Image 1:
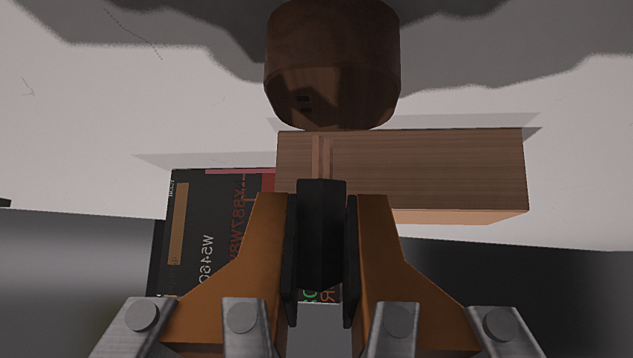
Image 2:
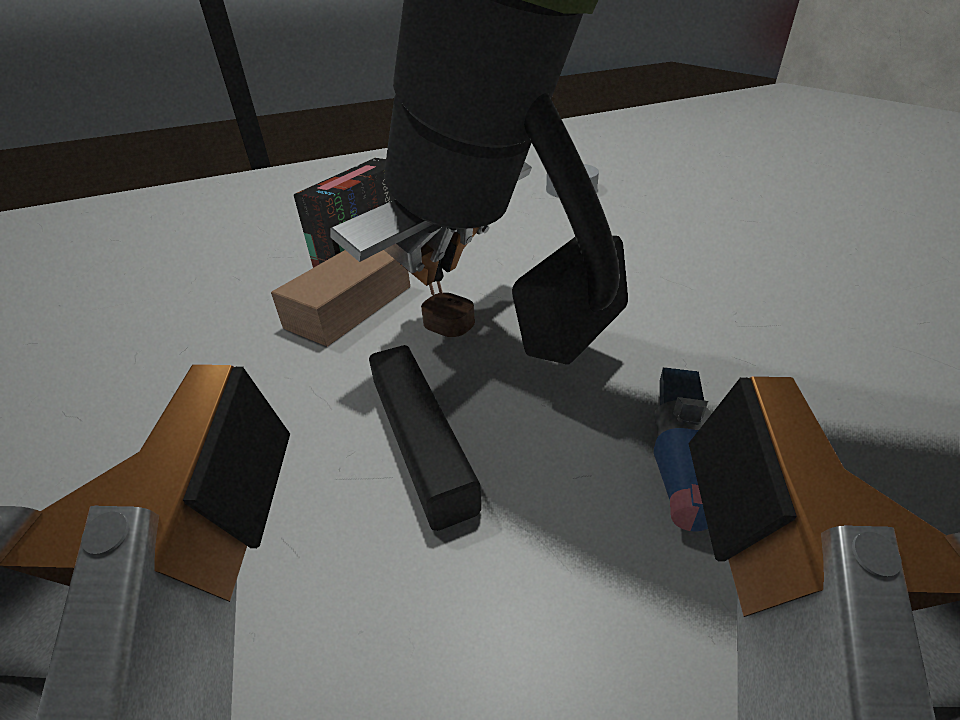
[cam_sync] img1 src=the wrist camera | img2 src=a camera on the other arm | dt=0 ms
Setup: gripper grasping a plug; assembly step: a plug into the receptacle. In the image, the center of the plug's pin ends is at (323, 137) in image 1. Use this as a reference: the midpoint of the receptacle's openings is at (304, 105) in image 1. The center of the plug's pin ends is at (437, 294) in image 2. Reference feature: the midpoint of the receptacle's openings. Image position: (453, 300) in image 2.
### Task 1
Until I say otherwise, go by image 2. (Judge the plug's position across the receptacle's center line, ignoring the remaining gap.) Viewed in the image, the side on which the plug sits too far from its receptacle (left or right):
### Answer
Left

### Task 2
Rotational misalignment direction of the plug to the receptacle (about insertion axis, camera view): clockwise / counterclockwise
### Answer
counterclockwise

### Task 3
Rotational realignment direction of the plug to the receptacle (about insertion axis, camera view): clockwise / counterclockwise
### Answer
clockwise

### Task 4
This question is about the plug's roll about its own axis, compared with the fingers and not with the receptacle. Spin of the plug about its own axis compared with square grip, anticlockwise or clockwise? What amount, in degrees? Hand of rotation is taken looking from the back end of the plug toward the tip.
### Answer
Anticlockwise, 28.0 degrees

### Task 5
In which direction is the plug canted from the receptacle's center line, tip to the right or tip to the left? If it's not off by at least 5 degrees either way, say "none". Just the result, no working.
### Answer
Right

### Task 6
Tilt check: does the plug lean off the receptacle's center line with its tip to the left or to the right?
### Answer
Right

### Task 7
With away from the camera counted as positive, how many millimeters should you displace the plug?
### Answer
-3 mm

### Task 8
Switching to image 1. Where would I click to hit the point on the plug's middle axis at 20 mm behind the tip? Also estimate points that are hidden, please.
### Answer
(321, 231)

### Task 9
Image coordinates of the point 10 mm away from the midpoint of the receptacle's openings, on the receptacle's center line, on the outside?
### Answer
(302, 155)

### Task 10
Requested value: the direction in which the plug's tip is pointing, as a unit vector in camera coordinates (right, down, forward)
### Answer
[0.01, -1.00, 0.04]

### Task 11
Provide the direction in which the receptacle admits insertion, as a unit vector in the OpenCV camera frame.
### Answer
[0.03, -0.97, 0.23]

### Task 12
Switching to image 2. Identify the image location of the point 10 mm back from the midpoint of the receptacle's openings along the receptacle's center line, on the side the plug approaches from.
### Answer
(451, 285)

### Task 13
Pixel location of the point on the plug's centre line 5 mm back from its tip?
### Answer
(435, 286)

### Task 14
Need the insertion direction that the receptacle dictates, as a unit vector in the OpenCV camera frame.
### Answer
[0.04, 0.79, 0.61]

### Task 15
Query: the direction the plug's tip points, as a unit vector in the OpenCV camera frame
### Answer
[0.19, 0.84, 0.51]

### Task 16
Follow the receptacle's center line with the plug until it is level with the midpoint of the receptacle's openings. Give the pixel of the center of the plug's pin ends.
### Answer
(437, 298)

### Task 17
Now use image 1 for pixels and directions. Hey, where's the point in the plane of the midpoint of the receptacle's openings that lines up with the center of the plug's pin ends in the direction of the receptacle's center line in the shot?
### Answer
(323, 123)

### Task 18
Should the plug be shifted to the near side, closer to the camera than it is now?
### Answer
Yes

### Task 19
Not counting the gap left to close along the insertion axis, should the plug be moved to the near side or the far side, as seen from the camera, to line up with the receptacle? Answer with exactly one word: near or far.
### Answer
near
